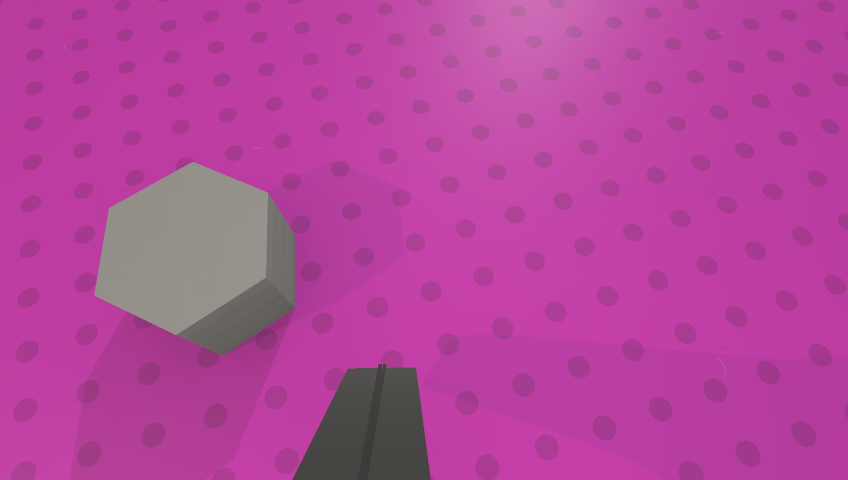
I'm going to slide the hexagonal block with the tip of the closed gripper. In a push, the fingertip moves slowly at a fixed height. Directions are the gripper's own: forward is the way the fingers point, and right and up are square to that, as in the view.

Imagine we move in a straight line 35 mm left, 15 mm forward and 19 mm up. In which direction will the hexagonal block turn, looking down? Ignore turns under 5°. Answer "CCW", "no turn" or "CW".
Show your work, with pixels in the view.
The push goes from (383, 386) to (244, 285).
In the view, it goes mostly left.
The center of mass is at (208, 261). Projected to the push's height, it's at (203, 257).
The push's line passes through the center of mass.
Pushing left, through the center of mass, slides it with almost no turn.
Answer: no turn
